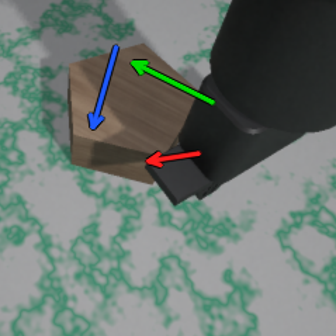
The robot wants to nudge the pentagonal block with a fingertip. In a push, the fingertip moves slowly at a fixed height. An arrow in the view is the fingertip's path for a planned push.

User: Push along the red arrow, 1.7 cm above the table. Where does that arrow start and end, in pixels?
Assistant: From [198, 153] to [148, 161]

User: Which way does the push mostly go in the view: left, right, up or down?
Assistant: left

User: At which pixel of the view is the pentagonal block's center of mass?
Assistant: [126, 112]

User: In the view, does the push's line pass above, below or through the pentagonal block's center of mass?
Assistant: Below it

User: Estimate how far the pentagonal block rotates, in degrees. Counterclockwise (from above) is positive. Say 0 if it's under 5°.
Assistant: -19
